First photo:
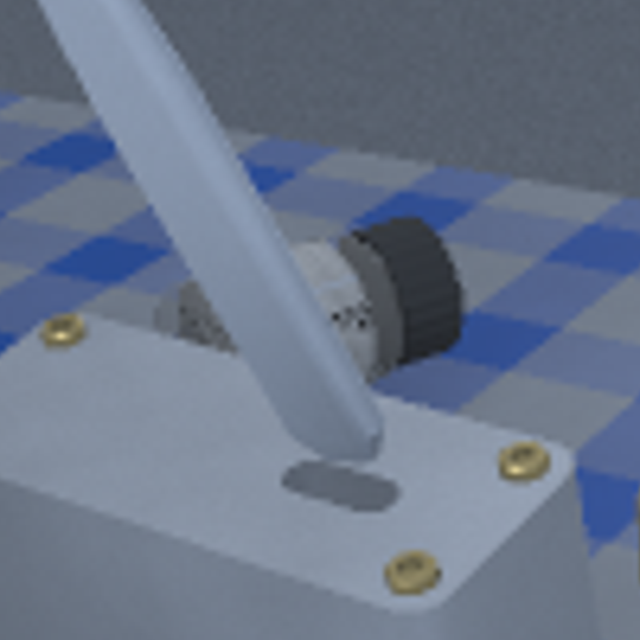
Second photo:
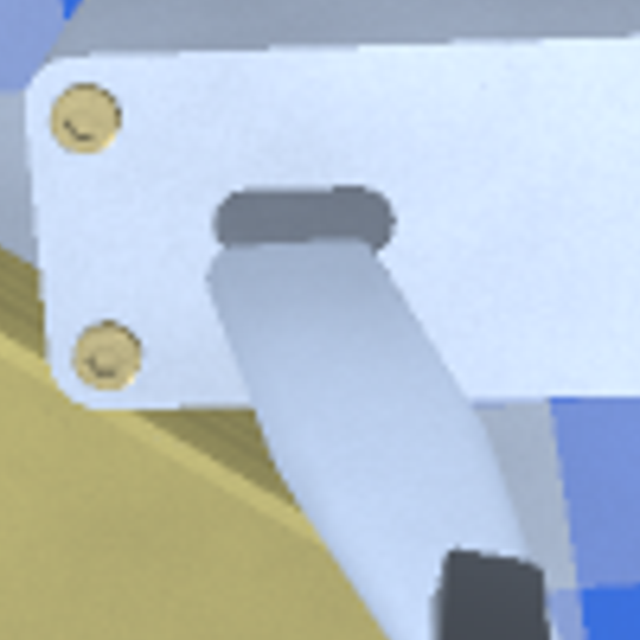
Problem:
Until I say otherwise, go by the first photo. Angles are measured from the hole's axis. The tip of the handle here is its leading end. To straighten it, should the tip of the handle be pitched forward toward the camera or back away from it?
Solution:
The tip should be pitched back away from the camera.
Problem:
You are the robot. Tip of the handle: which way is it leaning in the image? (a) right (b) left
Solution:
a
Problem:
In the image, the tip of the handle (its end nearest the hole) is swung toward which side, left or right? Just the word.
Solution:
right
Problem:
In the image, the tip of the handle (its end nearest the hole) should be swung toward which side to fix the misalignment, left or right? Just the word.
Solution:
left
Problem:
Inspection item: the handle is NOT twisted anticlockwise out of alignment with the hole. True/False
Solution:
True
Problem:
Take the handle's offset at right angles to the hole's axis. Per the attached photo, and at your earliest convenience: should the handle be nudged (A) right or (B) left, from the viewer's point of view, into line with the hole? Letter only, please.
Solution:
B
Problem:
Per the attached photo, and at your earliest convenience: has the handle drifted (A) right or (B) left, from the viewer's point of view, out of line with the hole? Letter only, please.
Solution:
A
